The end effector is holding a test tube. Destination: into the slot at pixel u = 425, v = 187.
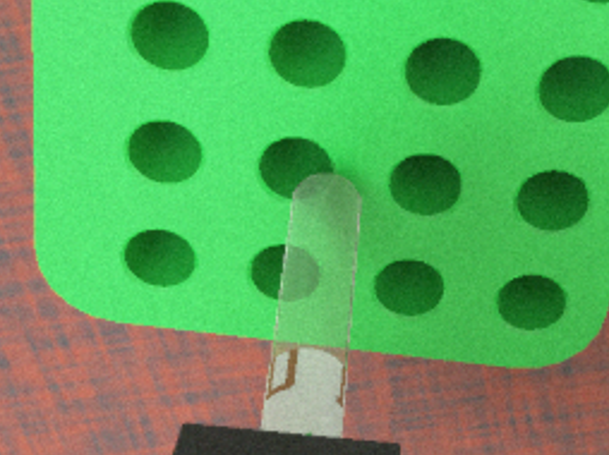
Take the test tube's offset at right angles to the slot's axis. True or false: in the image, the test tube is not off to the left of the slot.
False

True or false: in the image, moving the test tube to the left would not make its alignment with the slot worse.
False

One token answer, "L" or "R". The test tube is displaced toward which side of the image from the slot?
L

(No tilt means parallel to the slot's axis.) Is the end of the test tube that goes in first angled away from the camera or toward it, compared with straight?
toward

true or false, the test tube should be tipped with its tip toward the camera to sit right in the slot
false
